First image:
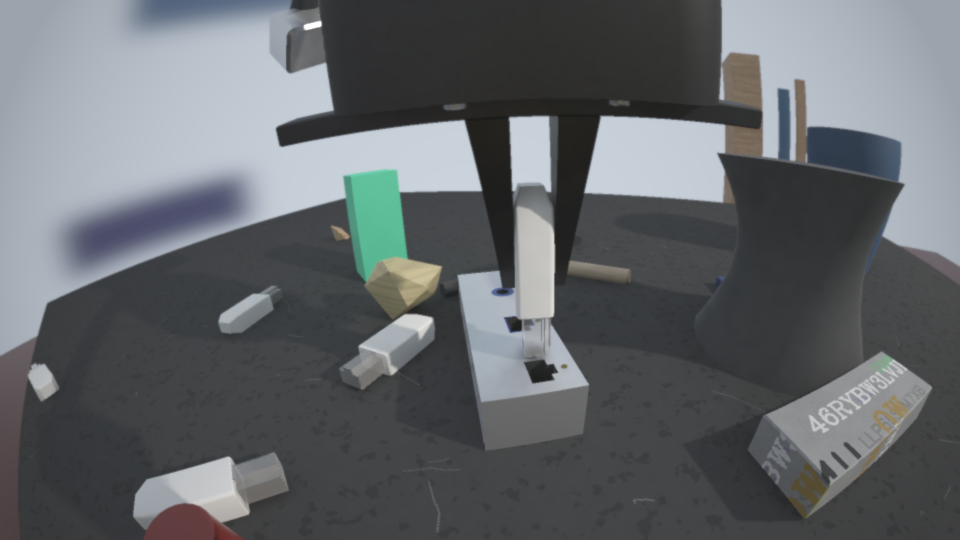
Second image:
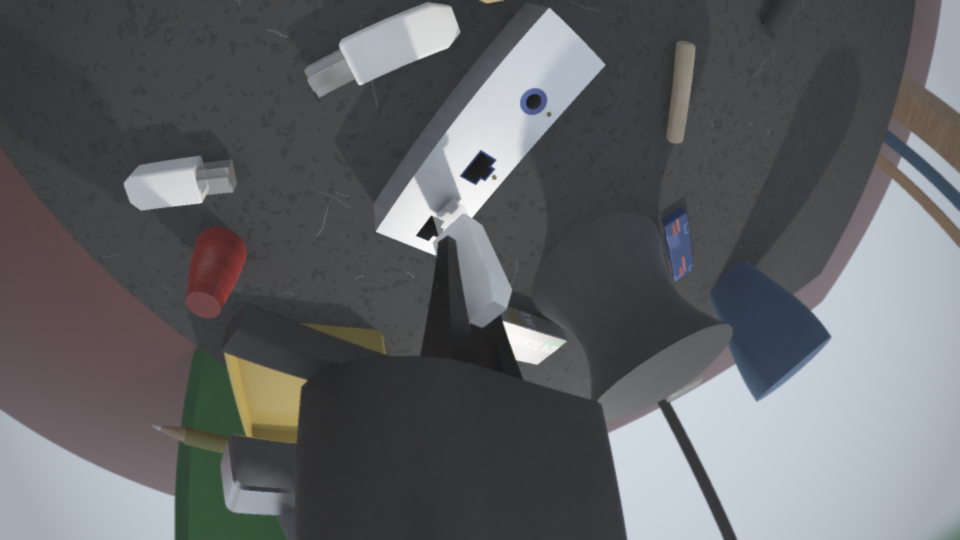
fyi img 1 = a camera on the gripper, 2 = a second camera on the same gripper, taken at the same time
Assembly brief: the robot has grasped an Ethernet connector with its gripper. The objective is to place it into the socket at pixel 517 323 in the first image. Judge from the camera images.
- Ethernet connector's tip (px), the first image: (533, 347)
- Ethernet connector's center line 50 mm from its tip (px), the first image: (530, 198)
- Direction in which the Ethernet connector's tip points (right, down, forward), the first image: [0.06, 0.95, 0.32]
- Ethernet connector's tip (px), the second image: (448, 211)
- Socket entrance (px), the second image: (478, 168)
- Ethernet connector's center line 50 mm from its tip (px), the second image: (483, 304)
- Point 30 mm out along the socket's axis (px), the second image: (502, 212)
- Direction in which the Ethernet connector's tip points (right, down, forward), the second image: [-0.27, -0.68, 0.68]
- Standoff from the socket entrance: 1.4 mm
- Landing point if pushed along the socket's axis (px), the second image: (448, 209)
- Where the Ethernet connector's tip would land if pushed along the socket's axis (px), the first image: (533, 351)
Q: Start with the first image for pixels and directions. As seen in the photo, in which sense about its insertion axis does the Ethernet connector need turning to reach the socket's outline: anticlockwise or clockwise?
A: anticlockwise
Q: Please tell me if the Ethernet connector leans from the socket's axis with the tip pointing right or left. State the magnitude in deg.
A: 0°
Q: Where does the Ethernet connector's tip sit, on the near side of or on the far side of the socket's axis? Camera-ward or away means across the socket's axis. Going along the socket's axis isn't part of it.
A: Near side
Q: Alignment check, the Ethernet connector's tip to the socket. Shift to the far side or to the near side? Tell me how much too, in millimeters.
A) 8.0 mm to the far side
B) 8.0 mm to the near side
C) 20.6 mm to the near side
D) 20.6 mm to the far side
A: D
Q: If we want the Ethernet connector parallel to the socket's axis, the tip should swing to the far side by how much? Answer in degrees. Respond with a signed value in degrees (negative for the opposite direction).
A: 1
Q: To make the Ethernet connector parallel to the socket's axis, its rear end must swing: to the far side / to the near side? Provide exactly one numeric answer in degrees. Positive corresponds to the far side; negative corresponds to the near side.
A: -1
